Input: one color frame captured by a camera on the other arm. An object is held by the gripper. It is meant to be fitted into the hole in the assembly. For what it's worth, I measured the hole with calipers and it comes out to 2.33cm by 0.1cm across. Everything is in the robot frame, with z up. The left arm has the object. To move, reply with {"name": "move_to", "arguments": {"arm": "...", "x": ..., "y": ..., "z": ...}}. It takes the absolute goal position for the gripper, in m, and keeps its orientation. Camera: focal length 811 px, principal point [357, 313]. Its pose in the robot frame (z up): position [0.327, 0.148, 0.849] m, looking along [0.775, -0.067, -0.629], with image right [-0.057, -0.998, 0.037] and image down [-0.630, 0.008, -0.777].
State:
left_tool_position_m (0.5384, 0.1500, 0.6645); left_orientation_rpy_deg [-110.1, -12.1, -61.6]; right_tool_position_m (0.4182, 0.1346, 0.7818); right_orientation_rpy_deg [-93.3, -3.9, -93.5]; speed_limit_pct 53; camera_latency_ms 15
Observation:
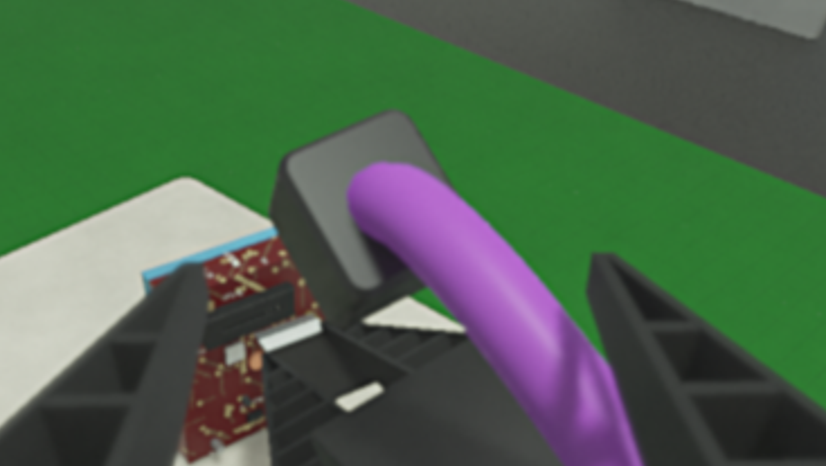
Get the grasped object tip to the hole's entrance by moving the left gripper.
{"name": "move_to", "arguments": {"arm": "left", "x": 0.5369, "y": 0.1608, "z": 0.6680}}
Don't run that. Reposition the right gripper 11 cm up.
{"name": "move_to", "arguments": {"arm": "right", "x": 0.4182, "y": 0.1346, "z": 0.8918}}
